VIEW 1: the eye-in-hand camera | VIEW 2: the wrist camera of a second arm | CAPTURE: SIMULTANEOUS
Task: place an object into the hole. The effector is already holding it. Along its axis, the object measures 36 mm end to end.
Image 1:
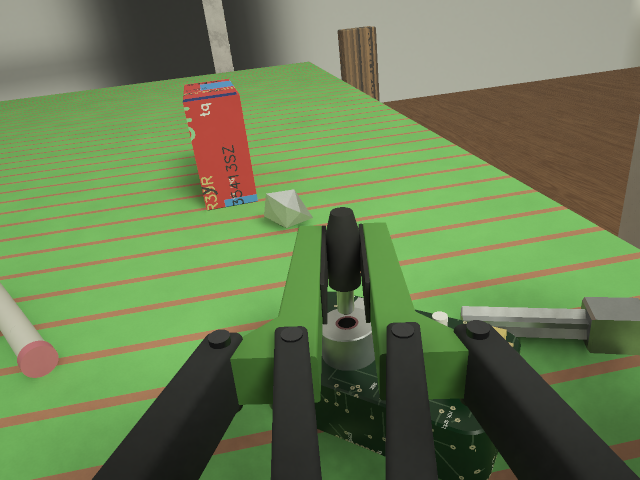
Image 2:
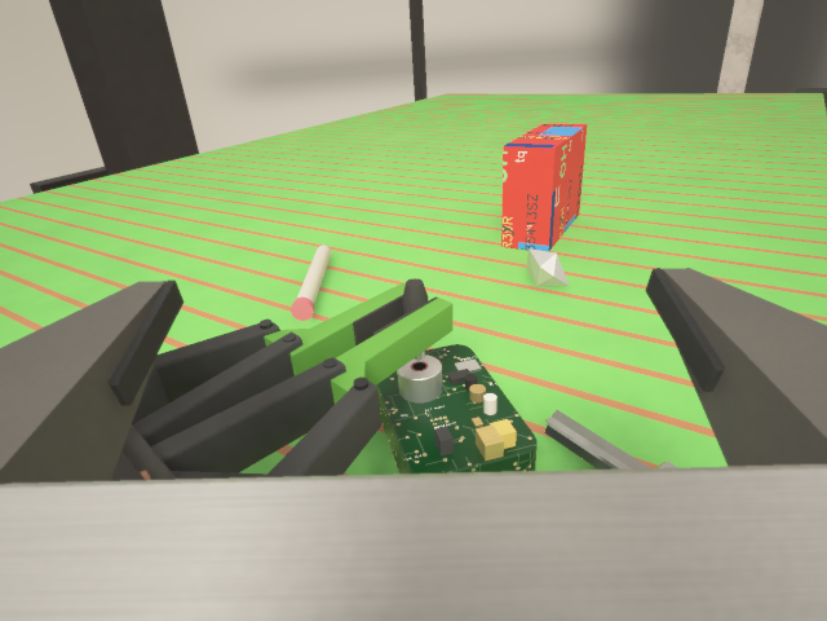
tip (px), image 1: (346, 311)
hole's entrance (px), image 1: (346, 322)
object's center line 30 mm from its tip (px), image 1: (342, 229)
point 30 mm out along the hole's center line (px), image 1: (338, 241)
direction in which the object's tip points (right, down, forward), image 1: [0.06, 0.88, 0.46]
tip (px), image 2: (418, 357)
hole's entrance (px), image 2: (419, 366)
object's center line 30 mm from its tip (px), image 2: (415, 295)
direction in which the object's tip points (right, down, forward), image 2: [0.05, 0.86, 0.51]
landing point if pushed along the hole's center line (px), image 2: (419, 366)
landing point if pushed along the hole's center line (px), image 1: (347, 322)
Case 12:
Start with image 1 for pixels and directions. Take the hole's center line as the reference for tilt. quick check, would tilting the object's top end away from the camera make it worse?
no
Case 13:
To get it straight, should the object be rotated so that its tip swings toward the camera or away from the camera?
Toward the camera
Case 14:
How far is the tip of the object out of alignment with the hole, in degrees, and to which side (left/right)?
2 degrees, left
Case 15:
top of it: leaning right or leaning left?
right
